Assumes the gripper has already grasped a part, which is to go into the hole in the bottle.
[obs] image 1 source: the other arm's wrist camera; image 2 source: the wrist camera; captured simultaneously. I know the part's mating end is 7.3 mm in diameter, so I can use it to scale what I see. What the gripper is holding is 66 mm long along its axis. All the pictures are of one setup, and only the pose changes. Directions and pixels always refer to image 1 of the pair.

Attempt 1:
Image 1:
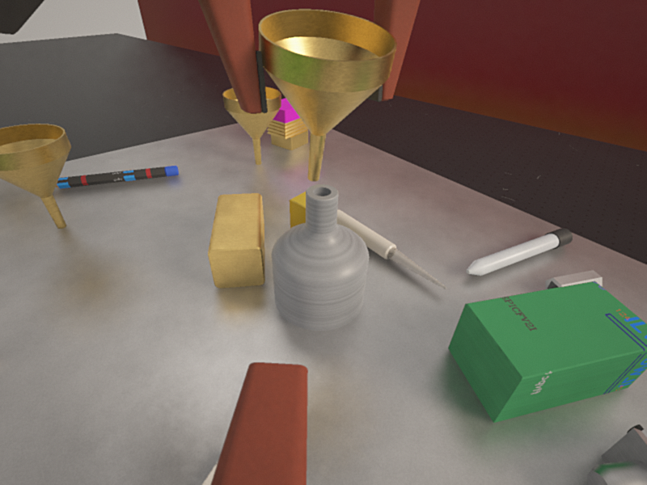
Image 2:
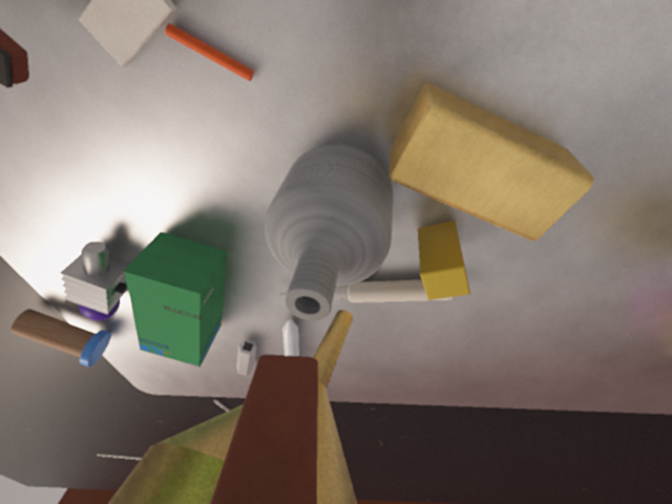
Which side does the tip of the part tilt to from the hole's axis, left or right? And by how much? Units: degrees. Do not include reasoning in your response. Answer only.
left, 4 degrees
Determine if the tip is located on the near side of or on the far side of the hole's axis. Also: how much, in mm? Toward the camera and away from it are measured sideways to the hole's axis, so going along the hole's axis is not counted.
far side, 11.8 mm
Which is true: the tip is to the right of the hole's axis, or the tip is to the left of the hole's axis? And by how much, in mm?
left, 4.4 mm
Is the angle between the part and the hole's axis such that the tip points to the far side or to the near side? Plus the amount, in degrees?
far side, 11 degrees
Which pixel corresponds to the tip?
[313, 177]
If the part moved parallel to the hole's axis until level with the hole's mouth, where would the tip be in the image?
[313, 179]

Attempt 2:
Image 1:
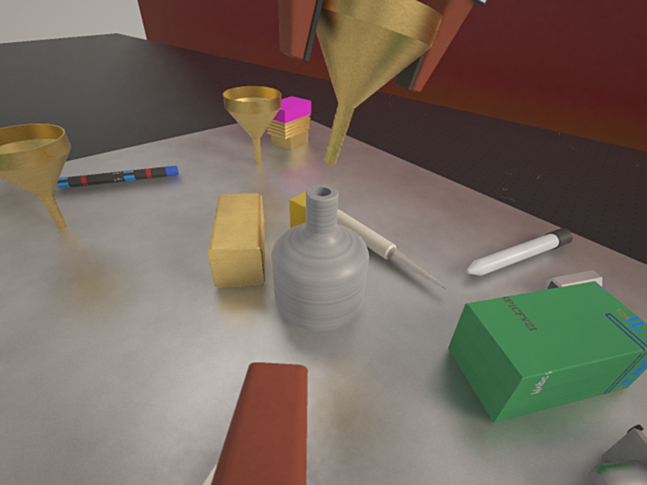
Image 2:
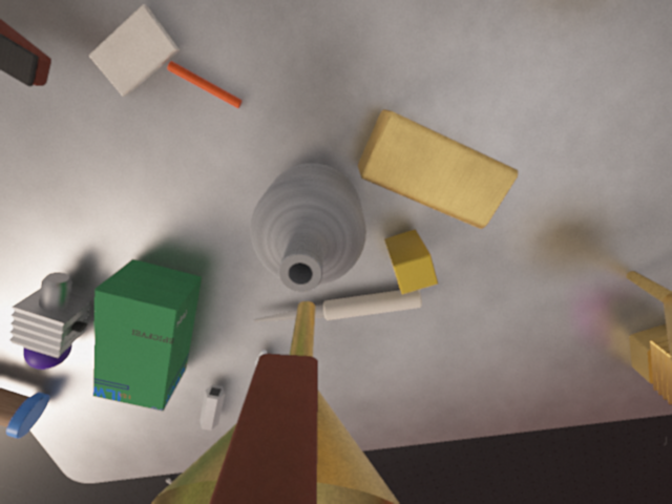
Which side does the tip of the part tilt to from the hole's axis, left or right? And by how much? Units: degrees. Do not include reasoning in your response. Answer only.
left, 14 degrees
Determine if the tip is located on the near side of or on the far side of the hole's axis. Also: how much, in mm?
far side, 5.5 mm
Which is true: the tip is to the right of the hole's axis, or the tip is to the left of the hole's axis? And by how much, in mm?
right, 3.1 mm
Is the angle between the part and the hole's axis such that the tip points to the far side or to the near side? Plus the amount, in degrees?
near side, 7 degrees
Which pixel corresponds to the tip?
[329, 162]
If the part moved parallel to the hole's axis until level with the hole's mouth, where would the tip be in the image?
[328, 186]

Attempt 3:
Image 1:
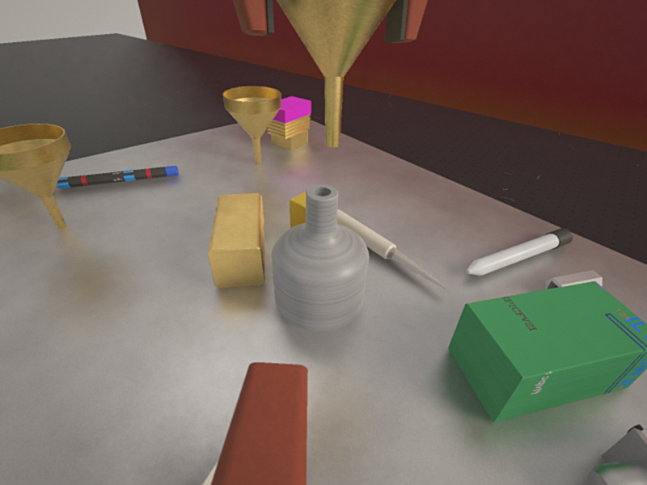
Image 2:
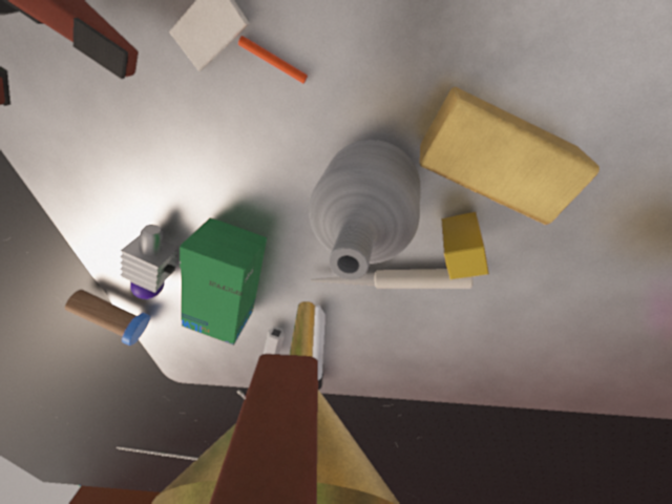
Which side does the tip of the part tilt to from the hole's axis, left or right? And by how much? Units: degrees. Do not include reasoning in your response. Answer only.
right, 1 degree
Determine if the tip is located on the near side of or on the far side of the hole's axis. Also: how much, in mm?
near side, 8.1 mm
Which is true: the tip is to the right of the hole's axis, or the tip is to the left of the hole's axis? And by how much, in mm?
right, 4.0 mm
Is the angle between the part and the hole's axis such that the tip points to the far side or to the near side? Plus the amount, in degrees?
near side, 12 degrees
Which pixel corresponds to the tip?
[332, 145]
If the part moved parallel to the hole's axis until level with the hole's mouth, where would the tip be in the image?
[330, 200]
